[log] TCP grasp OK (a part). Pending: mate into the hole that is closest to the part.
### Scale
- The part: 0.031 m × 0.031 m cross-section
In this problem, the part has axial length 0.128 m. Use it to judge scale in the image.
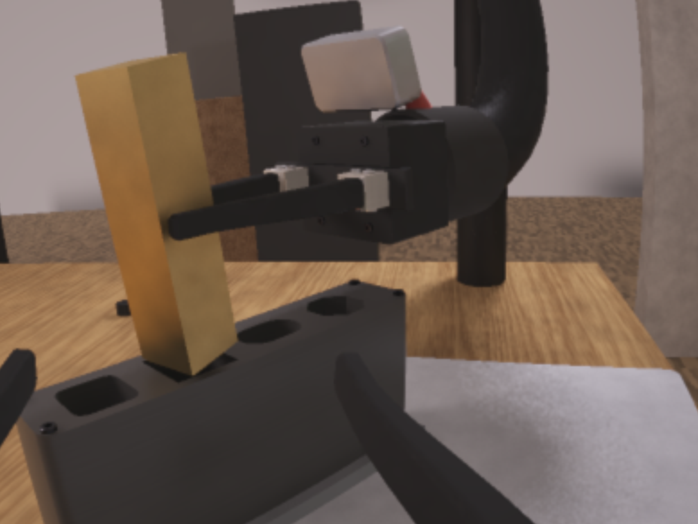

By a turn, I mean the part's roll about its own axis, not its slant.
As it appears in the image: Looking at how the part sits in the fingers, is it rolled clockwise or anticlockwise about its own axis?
anticlockwise
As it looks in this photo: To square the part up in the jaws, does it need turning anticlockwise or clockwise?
clockwise
